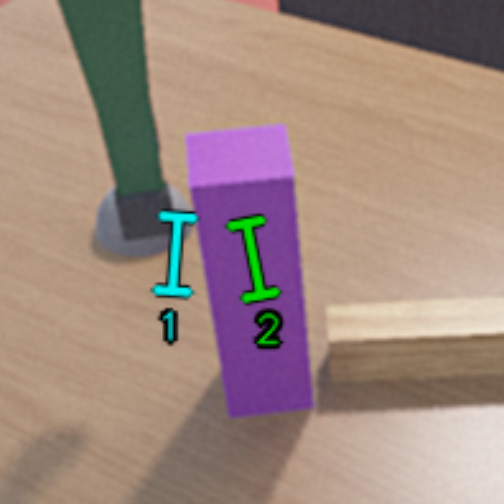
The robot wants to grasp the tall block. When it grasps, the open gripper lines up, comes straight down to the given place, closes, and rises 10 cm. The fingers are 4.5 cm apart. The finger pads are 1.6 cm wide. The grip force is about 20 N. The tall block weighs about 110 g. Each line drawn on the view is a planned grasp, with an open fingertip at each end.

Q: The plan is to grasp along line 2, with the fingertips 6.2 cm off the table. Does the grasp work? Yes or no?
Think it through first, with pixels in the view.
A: Open fingertips: (246, 223) and (260, 295)
Way in: clear.
The fingers overlap it by 4.3 cm from their tips.
Width at the pads: 3.3 cm
Once gripped, the pads press on it head-on.
Weight: about 110 g
Center of mass: (254, 281), 0.1 cm horizontally from the middle of where it's gripped
The pads can hold that.
Answer: Yes
